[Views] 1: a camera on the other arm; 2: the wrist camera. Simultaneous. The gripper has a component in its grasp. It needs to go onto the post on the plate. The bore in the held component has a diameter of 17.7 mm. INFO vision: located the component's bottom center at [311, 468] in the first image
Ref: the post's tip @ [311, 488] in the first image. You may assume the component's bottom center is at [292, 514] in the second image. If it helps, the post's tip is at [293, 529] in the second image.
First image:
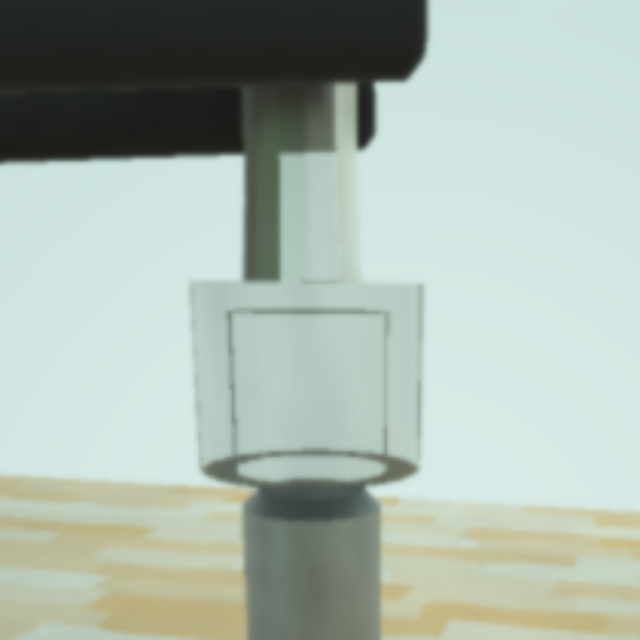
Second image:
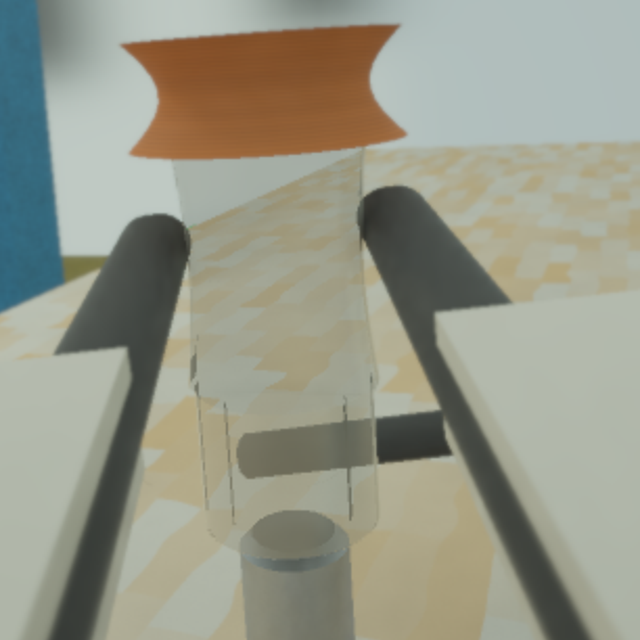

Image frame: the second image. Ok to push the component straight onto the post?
Yes. It's lined up and straight, so guide it straight on.
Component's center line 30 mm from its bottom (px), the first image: [305, 188]
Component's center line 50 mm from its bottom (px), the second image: [269, 180]
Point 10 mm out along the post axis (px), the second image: [289, 465]
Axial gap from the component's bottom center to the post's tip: 2.4 mm
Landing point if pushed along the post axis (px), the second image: [293, 529]
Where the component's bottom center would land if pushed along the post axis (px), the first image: [311, 488]
